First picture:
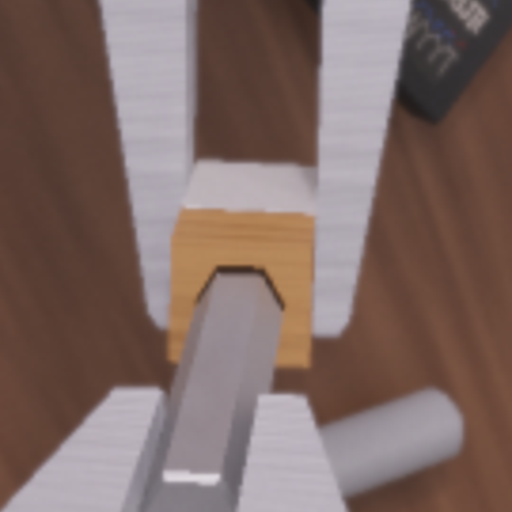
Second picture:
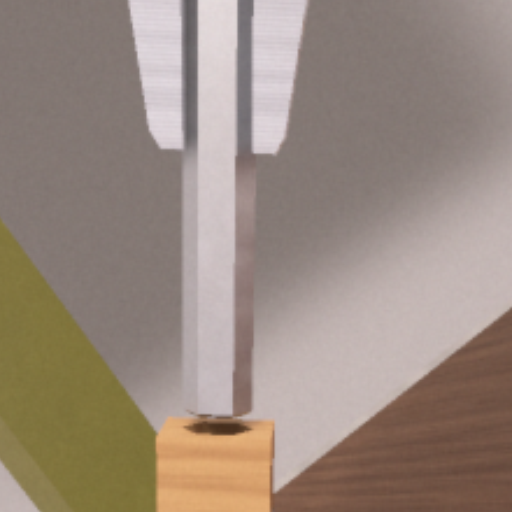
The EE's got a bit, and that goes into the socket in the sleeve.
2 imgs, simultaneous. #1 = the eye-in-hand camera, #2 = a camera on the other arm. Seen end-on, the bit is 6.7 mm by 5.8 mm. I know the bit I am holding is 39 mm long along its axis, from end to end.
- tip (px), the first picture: (239, 309)
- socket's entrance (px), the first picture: (240, 304)
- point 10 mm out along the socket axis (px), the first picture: (230, 347)
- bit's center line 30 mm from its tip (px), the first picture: (204, 460)
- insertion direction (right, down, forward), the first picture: [-0.05, -0.39, 0.92]
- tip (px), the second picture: (217, 413)
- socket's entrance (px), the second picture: (217, 428)
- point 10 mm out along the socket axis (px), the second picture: (218, 324)
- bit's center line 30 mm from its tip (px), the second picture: (219, 83)
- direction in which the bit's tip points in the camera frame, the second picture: [-0.05, 0.95, 0.30]
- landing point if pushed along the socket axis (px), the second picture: (217, 428)
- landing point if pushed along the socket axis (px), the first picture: (240, 303)
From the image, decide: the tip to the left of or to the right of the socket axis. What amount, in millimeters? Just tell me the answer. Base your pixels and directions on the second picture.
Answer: 0 mm
